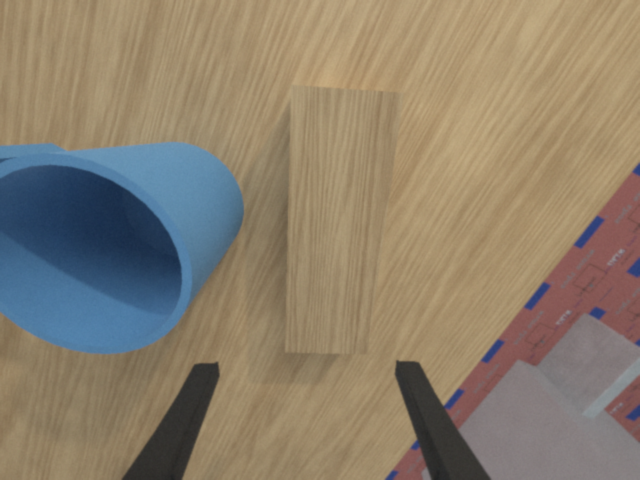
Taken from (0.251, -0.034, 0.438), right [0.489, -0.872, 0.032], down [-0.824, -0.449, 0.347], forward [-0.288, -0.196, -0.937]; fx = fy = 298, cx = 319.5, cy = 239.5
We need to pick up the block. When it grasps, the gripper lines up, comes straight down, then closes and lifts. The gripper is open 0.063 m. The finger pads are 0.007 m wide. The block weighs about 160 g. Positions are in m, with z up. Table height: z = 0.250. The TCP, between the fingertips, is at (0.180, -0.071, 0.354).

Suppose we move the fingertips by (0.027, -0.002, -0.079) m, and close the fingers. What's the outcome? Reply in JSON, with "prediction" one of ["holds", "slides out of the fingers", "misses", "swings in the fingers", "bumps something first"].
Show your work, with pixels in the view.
Open fingertips: (279, 234) and (387, 235)
Their height above the table: 0.025 m
Way in: clear.
The fingers overlap it by 0.006 m from their tips.
Width at the pads: 0.053 m
Once gripped, the pads press on it head-on.
Weight: about 160 g
Center of mass: (333, 233), 0.003 m horizontally from the middle of where it's gripped
The pads can hold that.
Answer: {"prediction": "holds"}
